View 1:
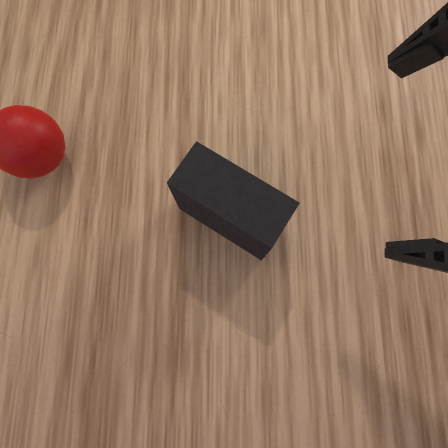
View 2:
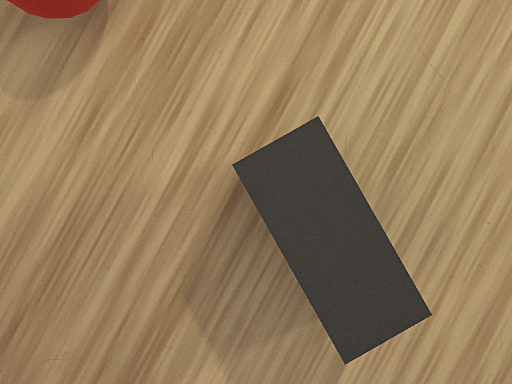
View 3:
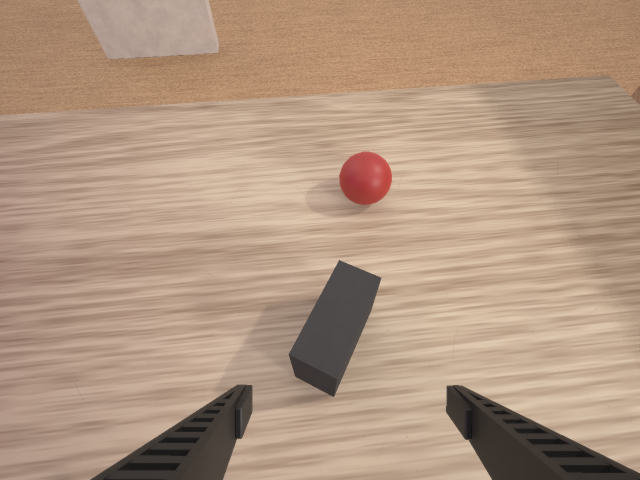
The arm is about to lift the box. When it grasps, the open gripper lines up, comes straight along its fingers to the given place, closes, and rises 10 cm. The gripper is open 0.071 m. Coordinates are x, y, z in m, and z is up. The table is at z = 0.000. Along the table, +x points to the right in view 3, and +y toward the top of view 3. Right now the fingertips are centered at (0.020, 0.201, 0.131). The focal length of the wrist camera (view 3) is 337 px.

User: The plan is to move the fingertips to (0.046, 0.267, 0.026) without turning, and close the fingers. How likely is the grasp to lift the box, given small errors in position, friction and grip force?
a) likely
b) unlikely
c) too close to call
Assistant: b
